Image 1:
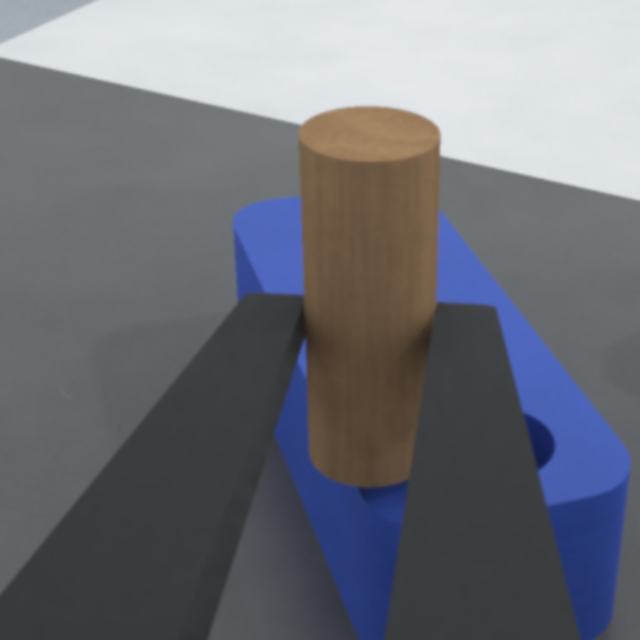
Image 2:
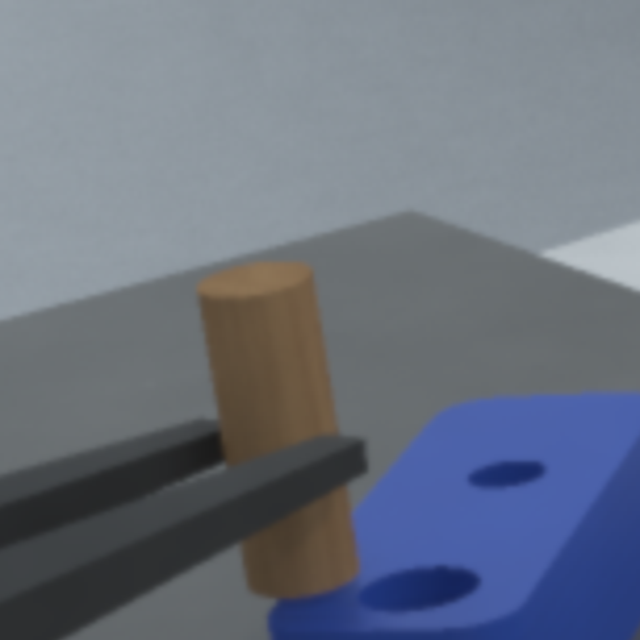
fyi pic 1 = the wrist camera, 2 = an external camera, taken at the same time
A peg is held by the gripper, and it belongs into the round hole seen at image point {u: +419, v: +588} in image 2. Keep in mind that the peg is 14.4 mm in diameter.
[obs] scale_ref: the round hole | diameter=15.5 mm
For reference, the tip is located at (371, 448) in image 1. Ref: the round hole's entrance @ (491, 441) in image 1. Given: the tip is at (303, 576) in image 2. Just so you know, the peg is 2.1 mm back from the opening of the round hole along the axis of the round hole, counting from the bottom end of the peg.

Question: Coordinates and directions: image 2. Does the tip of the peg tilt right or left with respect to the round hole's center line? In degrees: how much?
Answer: 1° right

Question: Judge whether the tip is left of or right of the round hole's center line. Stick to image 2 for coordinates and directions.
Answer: left

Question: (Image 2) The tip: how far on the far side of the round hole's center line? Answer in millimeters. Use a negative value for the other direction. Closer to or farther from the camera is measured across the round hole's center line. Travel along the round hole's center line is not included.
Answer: 5.6

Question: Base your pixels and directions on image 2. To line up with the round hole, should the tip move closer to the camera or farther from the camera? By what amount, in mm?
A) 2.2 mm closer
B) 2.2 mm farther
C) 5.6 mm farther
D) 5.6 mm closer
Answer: D

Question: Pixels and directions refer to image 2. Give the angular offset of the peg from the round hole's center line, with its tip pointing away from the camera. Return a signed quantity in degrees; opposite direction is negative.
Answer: 1
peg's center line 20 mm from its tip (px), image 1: (370, 301)
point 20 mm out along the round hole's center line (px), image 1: (499, 298)
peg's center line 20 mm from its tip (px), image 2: (279, 428)
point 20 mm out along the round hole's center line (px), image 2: (397, 439)
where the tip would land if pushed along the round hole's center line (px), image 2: (306, 591)
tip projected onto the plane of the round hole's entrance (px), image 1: (371, 463)
